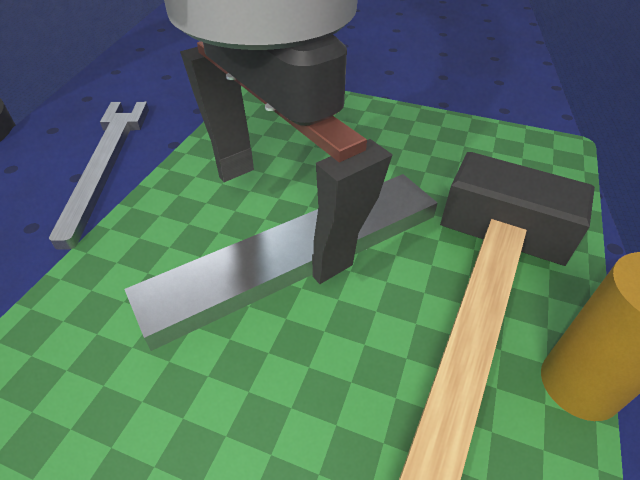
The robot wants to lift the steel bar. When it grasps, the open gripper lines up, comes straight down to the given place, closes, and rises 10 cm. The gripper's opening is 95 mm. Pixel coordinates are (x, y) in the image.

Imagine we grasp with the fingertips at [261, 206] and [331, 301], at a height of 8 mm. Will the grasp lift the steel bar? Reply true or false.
true
